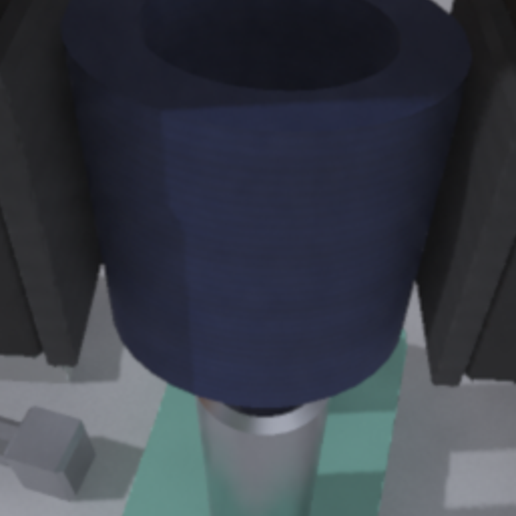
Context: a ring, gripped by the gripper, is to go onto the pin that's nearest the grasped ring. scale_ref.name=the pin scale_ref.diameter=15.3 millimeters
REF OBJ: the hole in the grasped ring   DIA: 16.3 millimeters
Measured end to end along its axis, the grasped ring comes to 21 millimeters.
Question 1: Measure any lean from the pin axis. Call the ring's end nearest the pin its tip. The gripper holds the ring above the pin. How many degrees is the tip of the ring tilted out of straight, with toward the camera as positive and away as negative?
+10°

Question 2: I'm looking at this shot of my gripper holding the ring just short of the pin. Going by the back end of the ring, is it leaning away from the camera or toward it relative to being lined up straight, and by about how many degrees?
Away from the camera, 10°

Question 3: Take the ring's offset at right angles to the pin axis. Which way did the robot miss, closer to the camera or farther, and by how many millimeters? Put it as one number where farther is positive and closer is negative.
-4 mm
